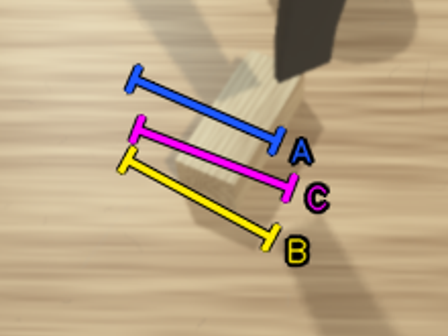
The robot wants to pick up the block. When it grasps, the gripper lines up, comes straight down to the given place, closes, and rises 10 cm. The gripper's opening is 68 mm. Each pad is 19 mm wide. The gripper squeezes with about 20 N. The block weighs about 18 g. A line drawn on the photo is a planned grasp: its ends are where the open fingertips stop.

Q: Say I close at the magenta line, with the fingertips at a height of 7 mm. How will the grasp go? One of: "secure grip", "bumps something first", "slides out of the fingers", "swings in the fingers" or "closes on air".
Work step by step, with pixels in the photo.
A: Open fingertips: (137, 129) and (289, 188)
Way in: clear.
The fingers overlap it by 12 mm from their tips.
Width at the pads: 26 mm
Once gripped, the pads press on it head-on.
Weight: about 18 g
Center of mass: (243, 127), 17 mm horizontally from the middle of where it's gripped
The pads can hold that.
Answer: secure grip
